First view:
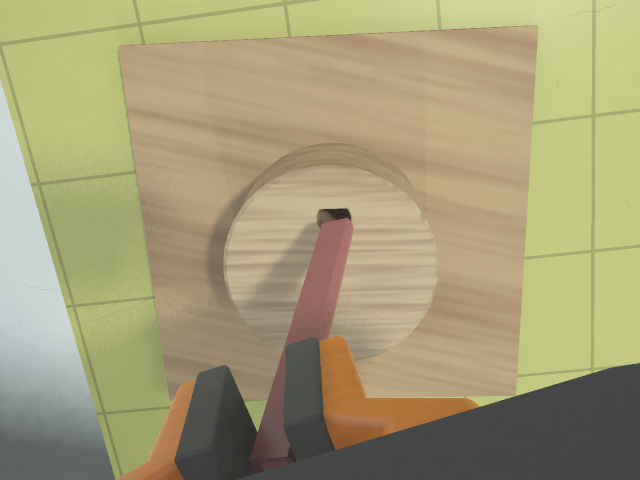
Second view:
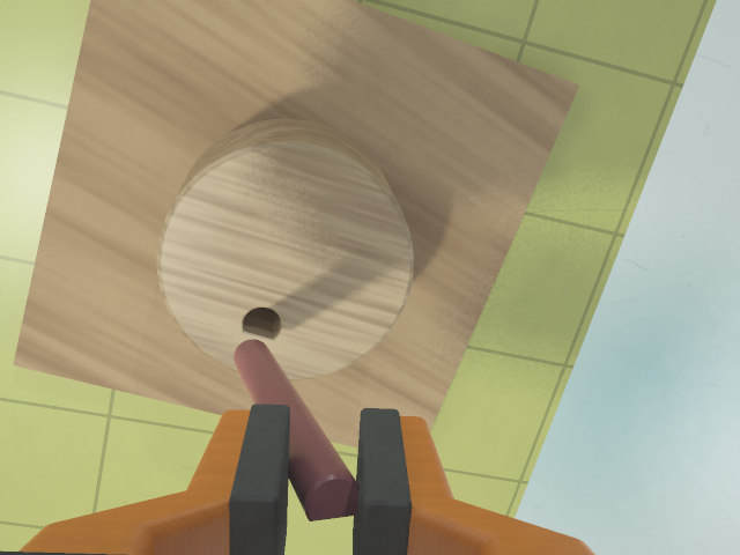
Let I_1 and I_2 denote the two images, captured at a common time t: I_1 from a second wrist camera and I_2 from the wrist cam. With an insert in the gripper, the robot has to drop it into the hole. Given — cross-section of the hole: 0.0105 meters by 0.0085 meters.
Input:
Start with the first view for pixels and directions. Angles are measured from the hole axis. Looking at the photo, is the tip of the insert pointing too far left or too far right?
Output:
It's pointing too far right.

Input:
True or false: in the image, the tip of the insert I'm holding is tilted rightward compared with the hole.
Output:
True

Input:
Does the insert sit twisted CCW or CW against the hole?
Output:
It sits twisted 16° CCW.

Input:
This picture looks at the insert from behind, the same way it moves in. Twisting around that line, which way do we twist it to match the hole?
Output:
Clockwise.

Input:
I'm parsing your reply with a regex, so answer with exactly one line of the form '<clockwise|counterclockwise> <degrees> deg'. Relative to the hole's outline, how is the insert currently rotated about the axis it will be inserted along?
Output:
counterclockwise 16 deg

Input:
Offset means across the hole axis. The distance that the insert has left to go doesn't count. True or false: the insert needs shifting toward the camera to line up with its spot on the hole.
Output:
False

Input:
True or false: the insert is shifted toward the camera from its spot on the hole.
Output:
True

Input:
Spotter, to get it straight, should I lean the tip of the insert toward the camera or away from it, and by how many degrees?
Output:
Away from the camera, 15°

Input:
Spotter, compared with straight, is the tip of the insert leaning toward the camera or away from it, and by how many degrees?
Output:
Toward the camera, 15°

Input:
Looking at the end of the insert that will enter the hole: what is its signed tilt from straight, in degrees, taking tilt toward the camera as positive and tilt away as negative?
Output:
15°

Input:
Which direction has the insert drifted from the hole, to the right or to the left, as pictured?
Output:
It has drifted to the right.

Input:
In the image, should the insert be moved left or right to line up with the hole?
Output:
Left
